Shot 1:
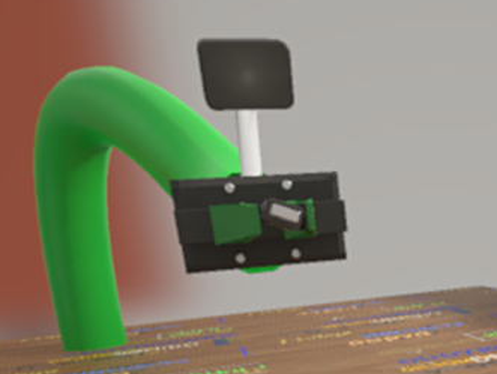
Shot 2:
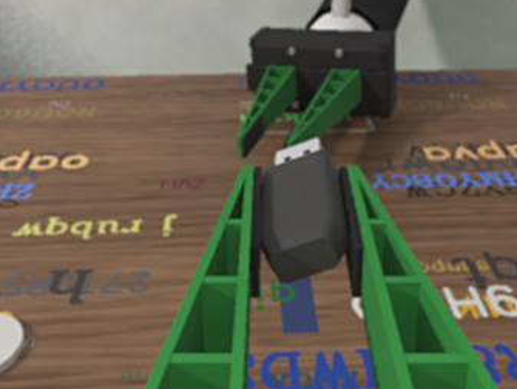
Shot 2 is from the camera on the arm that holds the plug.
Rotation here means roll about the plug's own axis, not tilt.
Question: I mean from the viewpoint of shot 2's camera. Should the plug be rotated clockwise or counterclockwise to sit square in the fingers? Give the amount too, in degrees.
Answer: Clockwise, 22.4°

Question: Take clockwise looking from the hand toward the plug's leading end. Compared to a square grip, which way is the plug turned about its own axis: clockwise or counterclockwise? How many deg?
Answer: Counterclockwise, 22.4°

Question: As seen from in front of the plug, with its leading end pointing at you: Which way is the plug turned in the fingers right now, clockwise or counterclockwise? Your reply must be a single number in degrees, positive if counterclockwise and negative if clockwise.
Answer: -22.4

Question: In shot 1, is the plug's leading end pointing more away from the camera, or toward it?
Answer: Toward

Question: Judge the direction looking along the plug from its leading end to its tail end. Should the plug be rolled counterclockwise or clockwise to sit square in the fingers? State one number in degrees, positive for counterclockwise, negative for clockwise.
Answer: +22.4

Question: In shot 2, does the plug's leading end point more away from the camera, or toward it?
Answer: Away
